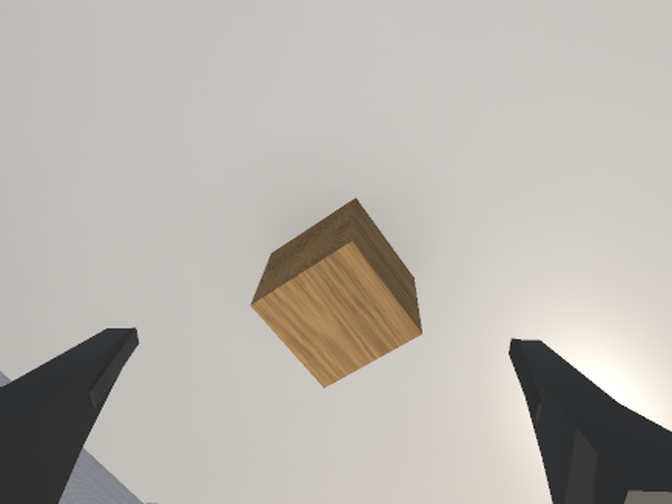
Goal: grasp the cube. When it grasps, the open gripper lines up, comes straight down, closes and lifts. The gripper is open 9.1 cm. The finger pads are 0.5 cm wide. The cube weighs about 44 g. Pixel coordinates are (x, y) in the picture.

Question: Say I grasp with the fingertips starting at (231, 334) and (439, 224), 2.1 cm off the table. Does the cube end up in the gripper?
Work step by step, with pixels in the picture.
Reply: Way in: clear.
The fingers overlap it by 2.1 cm from their tips.
Width at the pads: 4.1 cm
Once gripped, the pads press on it head-on.
Weight: about 44 g
Center of mass: (340, 290), 0.5 cm horizontally from the middle of where it's gripped
The pads can hold that.
Answer: Yes.
